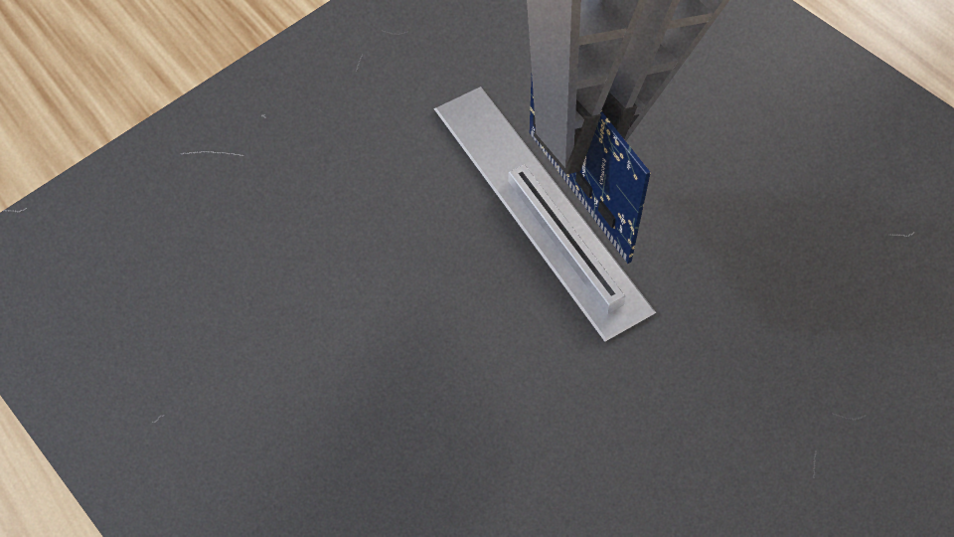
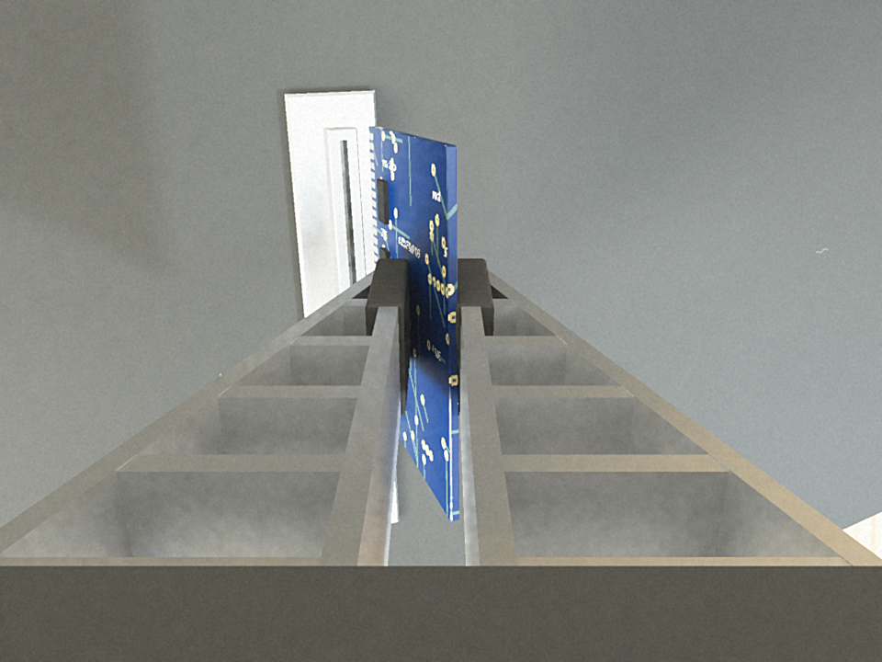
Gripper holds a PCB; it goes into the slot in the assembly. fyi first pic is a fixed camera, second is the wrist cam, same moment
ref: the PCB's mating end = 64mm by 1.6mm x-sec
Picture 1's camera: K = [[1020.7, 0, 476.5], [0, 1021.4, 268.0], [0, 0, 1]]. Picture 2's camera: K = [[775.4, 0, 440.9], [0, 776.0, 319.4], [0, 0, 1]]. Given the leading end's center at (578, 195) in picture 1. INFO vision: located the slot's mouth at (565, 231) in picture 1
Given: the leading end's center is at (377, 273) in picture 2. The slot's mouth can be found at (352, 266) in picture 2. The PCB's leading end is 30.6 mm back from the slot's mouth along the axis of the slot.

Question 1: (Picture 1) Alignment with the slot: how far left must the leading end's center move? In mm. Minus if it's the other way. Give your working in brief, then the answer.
Leading end at (578, 195), slot at (565, 231)
Gap along the axis ≈ 30.6 mm
Pushed straight in, it lands at (573, 241)
Its miss has a component of 9.1 px right
Scale that way ≈ 2.66 px/mm
Offset = 9.1 / 2.66 = 3.4 mm
So: 3.4
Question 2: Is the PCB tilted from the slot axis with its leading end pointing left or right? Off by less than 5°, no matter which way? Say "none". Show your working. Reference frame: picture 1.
Leading end at (578, 195)
10 mm back along its center line: (580, 178)
If it were straight, that would be at (580, 178)
The difference has a component of 0.0 px right
At about 2.94 px/mm, that's 0.0 / 2.94 = 0.0 mm
Its back end leans asin(0.0 / 10) = 0° that way
So: none
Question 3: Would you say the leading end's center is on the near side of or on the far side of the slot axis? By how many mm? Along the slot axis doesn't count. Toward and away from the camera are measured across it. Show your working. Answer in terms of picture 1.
Picture 1: leading end at (578, 195), slot at (565, 231)
Picture 2: leading end at (377, 273), slot at (352, 266)
Let g be the gap along the axis, d the offset away from picture 1's camera, and s the offset to the right in picture 1
s ≈ 3.4 mm
In picture 1 it looks 13.0 mm out along the axis: 0.54 g + 0.84 d - 0.01 s = 13.0
In picture 2 it looks 3.1 mm across the axis (right is positive): -0.97 d - 0.24 s = 3.1
Solving: g = 30.4 mm, d = -4.0 mm
So: Near side, 4.0 mm
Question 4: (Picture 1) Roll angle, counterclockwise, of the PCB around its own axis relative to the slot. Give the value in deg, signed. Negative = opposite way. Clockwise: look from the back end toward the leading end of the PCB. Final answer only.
-1
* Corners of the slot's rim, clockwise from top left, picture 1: (519, 174), (523, 172), (614, 292), (610, 294)
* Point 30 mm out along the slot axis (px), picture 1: (569, 186)
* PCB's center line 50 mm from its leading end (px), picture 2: (449, 344)
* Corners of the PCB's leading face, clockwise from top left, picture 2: (368, 131), (375, 131), (386, 401), (379, 402)
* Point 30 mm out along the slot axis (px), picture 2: (379, 295)
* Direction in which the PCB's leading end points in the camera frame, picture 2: [-0.31, -0.28, 0.91]
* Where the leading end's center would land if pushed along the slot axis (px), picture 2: (350, 246)
